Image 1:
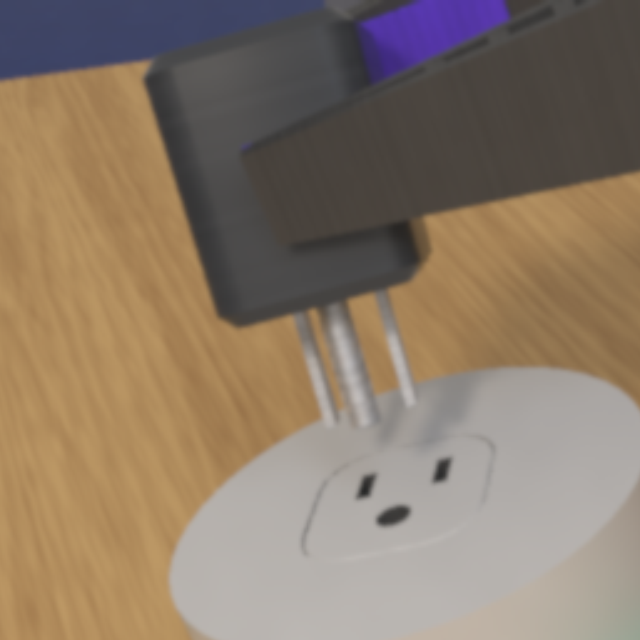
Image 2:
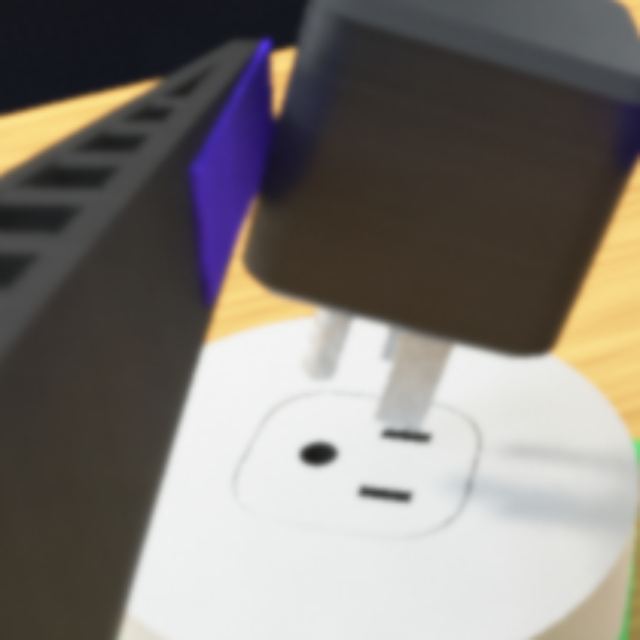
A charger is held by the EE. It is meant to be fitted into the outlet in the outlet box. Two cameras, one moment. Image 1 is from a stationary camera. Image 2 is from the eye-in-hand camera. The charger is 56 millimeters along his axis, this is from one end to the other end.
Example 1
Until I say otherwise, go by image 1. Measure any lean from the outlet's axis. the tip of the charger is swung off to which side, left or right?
left

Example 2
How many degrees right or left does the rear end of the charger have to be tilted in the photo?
5° left.

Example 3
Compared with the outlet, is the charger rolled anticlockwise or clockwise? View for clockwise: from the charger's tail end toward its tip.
Anticlockwise

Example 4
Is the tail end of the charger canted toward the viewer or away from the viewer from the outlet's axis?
Away

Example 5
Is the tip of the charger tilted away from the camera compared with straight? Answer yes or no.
no
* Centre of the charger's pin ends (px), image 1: (370, 420)
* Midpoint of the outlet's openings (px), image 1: (399, 495)
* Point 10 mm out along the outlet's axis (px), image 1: (377, 440)
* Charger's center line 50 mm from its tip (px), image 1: (272, 83)
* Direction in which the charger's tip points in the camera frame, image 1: [0.26, 0.93, 0.26]
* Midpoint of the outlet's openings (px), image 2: (359, 459)
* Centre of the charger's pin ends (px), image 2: (360, 383)
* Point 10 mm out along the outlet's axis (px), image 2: (355, 402)
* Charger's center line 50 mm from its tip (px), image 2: (480, 41)
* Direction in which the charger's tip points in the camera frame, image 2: [-0.30, 0.86, 0.40]
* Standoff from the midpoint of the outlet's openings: 13 mm
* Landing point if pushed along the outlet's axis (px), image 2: (365, 459)
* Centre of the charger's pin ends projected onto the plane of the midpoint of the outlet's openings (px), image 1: (398, 492)
